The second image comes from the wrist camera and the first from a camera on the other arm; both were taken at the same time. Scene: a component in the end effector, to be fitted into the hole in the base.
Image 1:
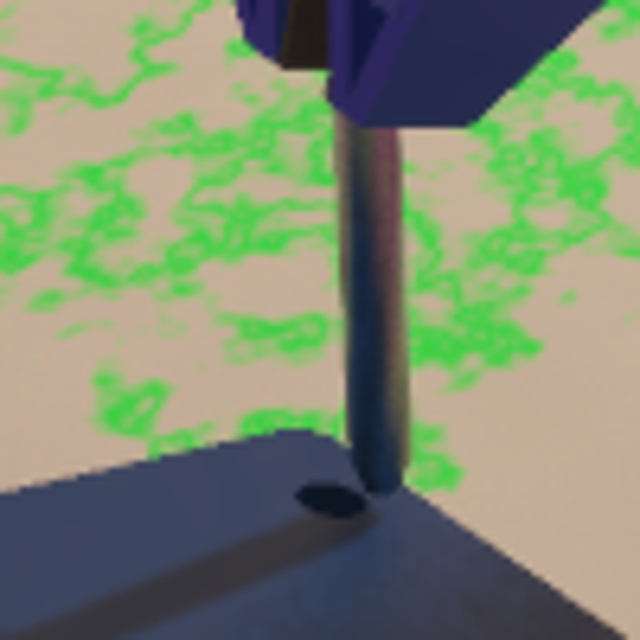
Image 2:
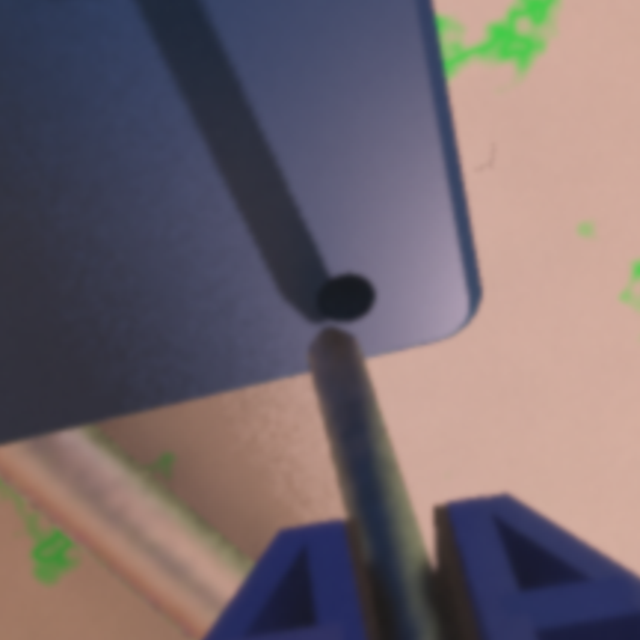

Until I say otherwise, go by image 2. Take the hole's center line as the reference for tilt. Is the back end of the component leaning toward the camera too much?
Yes
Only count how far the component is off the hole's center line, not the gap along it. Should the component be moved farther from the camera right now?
No
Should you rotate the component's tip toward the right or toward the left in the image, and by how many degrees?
Toward the right, 3°
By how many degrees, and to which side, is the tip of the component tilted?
3° to the left
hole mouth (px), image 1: [331, 500]
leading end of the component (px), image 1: [382, 487]
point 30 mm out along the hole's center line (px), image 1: [396, 93]
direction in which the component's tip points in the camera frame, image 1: [-0.01, 0.83, 0.56]
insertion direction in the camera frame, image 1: [-0.19, 0.86, 0.47]
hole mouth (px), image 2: [346, 298]
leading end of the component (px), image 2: [329, 339]
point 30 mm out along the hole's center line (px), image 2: [410, 586]
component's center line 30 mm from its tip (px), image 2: [393, 561]
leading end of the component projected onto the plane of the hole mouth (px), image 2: [327, 328]
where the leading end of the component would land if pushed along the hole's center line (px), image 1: [378, 506]
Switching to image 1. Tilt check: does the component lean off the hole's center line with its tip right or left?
right
